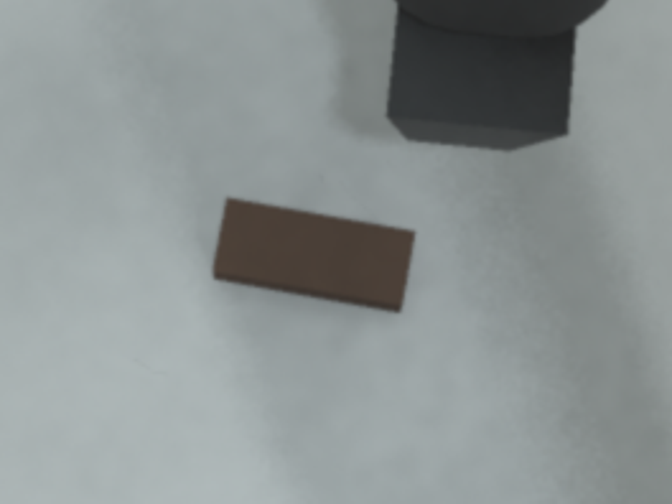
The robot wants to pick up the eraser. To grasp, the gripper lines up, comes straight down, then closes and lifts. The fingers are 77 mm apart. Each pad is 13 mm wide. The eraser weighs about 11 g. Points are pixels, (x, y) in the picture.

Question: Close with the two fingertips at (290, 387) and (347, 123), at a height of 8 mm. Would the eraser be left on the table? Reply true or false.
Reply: false
